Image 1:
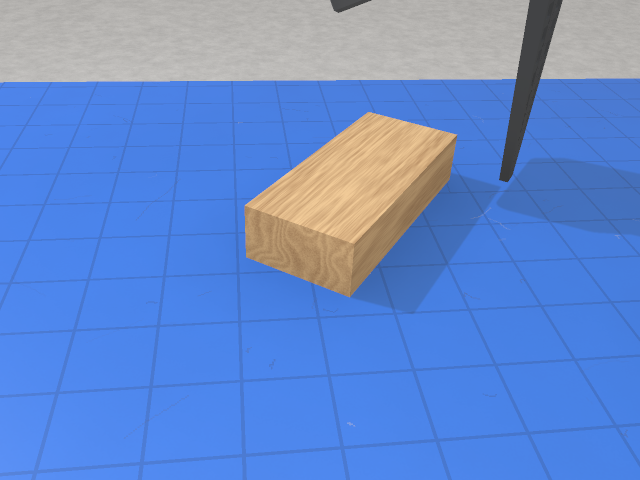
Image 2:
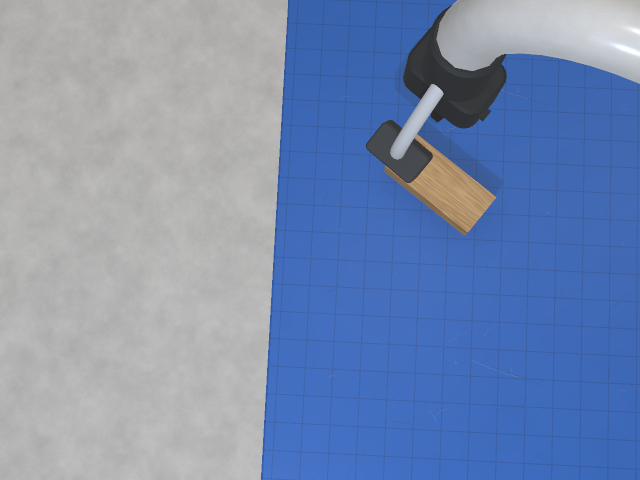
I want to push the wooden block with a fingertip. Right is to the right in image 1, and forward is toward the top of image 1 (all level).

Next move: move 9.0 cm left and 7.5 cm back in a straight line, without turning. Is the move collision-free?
No
